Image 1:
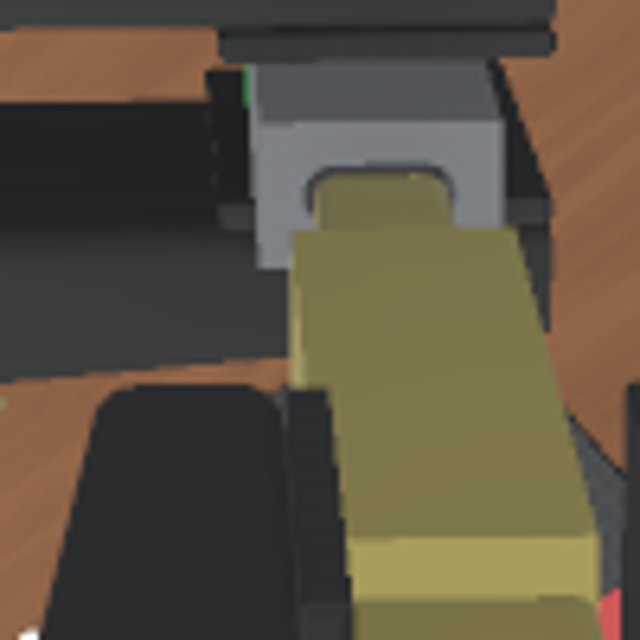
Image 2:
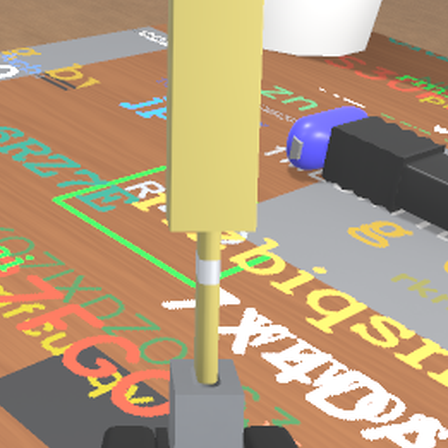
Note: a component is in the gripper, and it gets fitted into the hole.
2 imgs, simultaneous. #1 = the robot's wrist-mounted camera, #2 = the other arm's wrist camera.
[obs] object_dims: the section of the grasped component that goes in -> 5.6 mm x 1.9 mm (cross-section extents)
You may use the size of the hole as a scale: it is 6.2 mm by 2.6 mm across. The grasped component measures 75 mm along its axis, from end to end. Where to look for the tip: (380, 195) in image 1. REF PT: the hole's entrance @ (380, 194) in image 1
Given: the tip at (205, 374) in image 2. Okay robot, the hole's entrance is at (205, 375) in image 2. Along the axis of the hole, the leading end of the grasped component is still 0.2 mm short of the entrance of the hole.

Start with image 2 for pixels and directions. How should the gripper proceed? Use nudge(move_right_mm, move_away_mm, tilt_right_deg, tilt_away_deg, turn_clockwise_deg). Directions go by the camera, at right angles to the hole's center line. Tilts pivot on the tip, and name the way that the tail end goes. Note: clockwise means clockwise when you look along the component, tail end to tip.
nudge(0.0, 0.0, 0, 0, 0)
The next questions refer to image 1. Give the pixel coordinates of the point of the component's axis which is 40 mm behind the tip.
(454, 627)
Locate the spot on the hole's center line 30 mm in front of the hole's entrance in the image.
(431, 492)
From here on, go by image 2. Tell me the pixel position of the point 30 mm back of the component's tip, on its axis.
(212, 48)
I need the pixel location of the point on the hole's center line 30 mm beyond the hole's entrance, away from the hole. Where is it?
(212, 49)
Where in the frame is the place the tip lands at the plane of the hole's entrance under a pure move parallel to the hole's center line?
(205, 375)
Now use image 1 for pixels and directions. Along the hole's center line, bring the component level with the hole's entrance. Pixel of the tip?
(380, 194)
